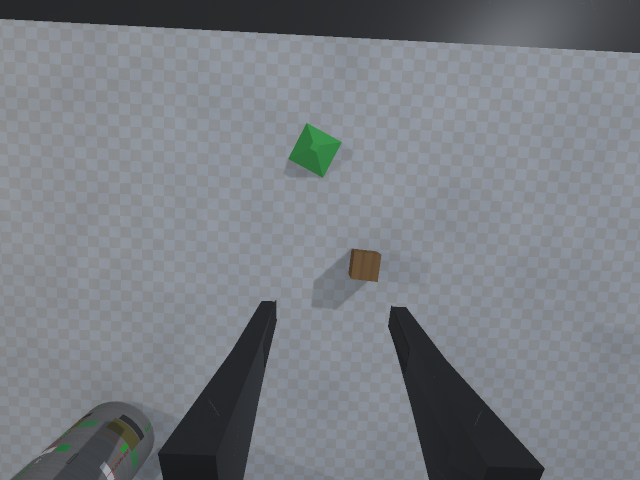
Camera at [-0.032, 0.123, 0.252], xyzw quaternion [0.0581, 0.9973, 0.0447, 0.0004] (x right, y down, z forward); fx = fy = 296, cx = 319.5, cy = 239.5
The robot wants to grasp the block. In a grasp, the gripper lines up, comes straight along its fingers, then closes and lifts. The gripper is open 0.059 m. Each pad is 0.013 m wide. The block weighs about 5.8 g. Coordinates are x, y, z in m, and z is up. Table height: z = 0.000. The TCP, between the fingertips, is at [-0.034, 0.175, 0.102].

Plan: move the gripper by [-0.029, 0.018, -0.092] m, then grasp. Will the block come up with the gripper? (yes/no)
no

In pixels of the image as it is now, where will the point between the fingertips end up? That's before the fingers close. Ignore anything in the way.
[364, 292]

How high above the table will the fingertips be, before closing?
0.009 m
